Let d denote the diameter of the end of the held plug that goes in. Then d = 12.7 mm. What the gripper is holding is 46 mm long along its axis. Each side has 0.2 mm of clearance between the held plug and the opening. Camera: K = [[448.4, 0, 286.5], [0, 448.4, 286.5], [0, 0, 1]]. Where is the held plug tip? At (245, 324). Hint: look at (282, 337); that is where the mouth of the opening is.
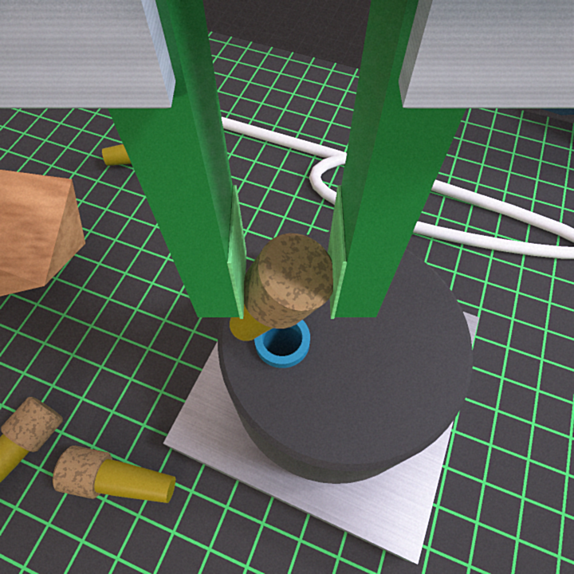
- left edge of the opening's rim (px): (262, 339)
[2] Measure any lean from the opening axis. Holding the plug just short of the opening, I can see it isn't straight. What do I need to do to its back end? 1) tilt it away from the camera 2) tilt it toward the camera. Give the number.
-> 1
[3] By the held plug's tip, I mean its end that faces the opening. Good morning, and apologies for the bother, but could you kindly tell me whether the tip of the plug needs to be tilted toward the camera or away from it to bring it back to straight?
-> Toward
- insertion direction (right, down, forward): [0.00, 0.47, 0.88]
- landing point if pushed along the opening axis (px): (248, 338)
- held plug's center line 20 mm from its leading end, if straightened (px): (239, 295)
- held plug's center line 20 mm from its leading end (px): (264, 305)
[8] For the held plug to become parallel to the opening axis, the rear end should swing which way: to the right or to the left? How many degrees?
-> left, 18°
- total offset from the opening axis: 11 mm
